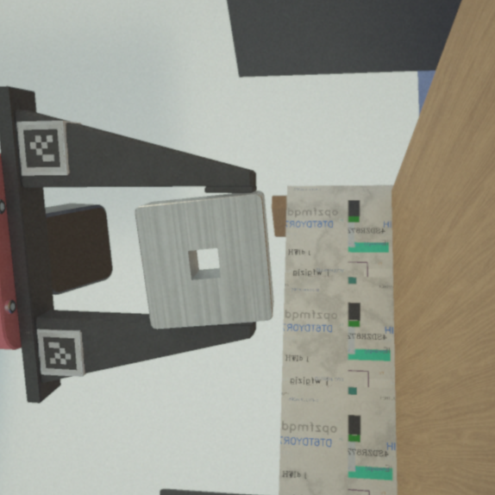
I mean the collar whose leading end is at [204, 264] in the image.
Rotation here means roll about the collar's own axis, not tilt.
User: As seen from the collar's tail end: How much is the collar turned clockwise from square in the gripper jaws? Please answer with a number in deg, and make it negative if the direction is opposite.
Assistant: +5

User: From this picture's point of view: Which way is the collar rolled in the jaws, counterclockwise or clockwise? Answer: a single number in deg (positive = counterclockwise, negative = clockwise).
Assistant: +5

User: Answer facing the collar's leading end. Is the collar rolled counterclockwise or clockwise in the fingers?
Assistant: counterclockwise

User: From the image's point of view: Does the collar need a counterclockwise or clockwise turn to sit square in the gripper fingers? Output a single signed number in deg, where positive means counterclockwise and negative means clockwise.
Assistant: -5
